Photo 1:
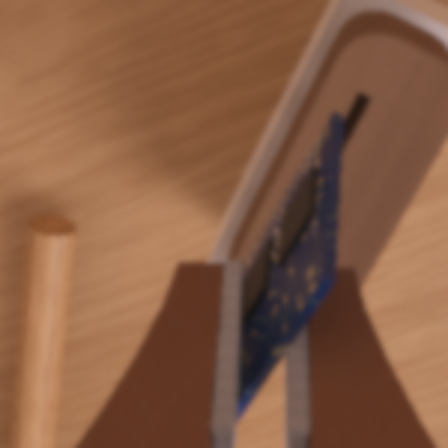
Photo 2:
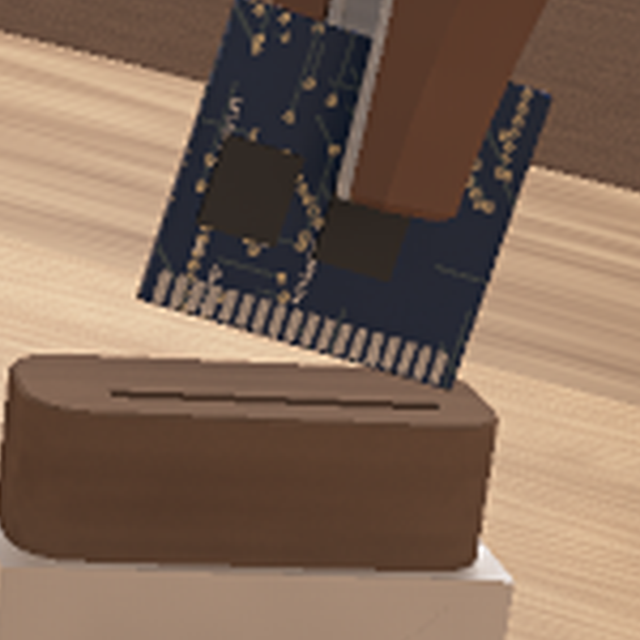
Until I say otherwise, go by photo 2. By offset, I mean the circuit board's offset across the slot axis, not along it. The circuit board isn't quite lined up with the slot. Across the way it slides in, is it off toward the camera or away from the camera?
toward
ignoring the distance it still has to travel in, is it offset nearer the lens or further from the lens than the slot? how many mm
nearer the lens, 4.1 mm
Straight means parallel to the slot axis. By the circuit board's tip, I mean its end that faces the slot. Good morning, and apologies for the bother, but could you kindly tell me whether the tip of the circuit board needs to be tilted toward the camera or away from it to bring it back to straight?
Away
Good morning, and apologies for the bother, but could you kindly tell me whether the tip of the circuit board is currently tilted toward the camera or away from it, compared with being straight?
Toward
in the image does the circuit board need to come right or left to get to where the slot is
left
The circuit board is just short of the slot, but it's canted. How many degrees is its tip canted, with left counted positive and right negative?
+11°
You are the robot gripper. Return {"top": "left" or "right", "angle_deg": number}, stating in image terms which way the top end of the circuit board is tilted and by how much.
{"top": "right", "angle_deg": 11}
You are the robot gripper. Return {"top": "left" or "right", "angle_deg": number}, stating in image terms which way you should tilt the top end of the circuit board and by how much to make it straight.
{"top": "left", "angle_deg": 11}
